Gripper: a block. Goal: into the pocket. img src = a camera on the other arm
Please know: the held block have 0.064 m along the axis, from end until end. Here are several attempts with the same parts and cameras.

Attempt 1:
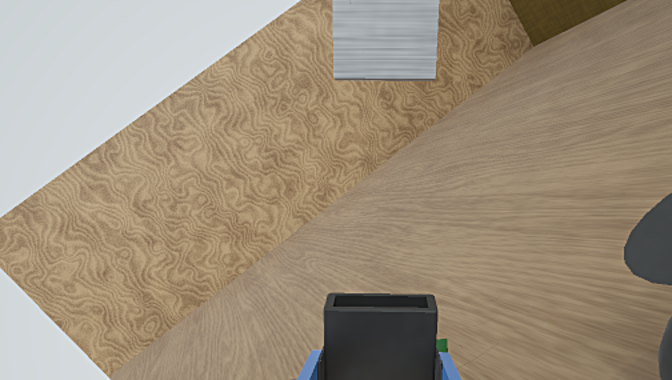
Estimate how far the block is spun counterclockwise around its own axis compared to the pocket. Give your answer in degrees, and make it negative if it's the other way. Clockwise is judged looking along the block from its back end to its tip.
0.0

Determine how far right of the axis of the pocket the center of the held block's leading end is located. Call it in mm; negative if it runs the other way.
0

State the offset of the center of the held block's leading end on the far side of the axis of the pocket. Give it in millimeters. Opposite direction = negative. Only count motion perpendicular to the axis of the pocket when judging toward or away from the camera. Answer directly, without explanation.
0

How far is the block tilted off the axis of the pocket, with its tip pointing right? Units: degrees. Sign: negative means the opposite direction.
0.0

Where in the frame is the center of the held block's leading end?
(384, 80)

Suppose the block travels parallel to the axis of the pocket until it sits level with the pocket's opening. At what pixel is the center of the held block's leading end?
(380, 301)

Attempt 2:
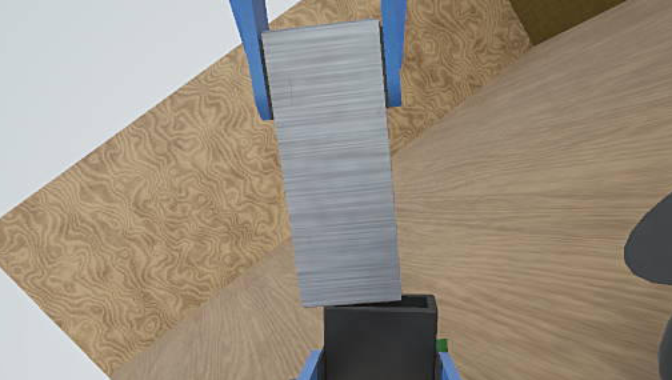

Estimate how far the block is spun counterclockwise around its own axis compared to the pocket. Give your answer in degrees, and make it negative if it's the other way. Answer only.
-1.8

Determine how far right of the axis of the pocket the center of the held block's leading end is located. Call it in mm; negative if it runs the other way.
-8

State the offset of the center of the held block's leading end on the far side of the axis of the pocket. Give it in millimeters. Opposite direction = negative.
-18

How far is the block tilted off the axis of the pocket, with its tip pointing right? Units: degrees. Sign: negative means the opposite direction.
6.1

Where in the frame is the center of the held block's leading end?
(353, 299)

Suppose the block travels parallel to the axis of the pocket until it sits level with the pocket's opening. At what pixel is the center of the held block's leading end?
(353, 324)

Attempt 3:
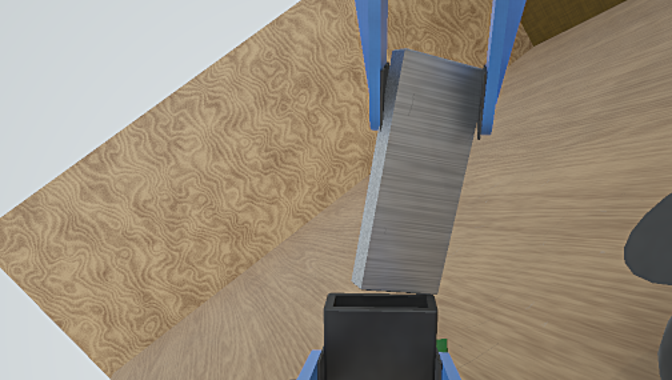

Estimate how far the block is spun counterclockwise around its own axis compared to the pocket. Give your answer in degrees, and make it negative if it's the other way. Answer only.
23.3

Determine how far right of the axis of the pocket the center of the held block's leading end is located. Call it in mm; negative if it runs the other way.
4

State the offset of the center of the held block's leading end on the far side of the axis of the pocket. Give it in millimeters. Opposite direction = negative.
5

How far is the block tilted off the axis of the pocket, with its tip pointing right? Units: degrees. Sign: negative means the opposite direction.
-9.8

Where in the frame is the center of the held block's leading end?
(394, 288)

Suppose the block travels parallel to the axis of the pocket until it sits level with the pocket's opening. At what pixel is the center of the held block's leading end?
(394, 296)
